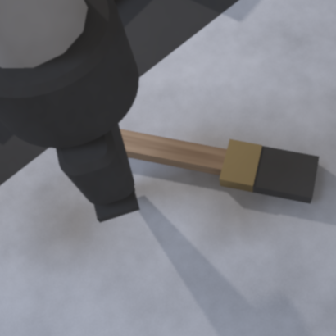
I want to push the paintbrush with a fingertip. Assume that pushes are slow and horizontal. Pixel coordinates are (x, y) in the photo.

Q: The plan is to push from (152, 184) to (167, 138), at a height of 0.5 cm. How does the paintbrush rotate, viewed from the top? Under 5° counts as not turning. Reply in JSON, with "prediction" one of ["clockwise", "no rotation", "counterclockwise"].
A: {"prediction": "clockwise"}
